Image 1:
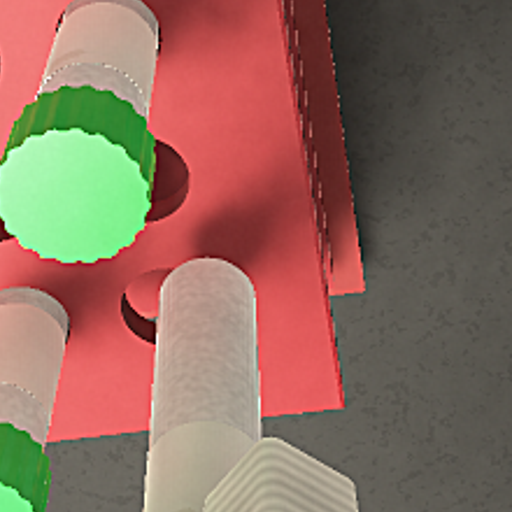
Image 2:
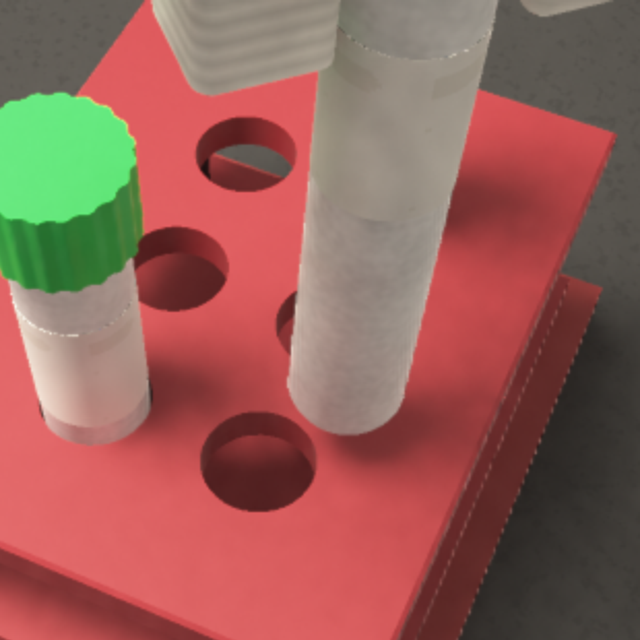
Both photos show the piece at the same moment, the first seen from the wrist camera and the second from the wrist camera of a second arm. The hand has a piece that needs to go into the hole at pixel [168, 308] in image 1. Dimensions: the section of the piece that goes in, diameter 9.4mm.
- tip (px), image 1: (207, 294)
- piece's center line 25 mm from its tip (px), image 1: (205, 464)
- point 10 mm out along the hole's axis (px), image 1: (162, 368)
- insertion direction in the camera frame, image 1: [0.02, -0.46, 0.89]
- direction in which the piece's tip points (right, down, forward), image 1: [0.00, -0.44, 0.90]
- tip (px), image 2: (345, 391)
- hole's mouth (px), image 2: (258, 460)
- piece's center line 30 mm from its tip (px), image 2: (392, 111)
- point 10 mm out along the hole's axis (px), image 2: (258, 394)
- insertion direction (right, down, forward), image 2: [-0.01, 0.49, 0.87]
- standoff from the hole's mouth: 6.4 mm
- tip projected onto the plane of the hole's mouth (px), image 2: (340, 433)
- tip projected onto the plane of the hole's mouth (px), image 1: (209, 258)
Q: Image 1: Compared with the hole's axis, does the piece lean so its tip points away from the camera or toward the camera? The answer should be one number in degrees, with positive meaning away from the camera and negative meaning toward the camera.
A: +2
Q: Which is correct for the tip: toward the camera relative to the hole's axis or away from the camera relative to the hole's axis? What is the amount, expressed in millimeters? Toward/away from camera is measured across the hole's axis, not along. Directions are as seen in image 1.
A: toward, 6.5 mm
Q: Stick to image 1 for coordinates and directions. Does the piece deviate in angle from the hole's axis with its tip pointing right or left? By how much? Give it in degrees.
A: left, 1°
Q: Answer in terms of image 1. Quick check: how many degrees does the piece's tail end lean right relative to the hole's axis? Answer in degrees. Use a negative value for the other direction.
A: +1
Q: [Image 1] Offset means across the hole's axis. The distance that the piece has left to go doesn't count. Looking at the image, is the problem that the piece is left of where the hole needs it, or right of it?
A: It's right of it.
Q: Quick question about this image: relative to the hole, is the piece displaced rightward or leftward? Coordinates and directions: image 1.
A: It's displaced rightward.
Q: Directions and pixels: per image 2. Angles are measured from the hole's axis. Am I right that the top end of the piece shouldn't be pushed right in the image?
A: Yes
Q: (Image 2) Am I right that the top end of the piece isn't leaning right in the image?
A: No
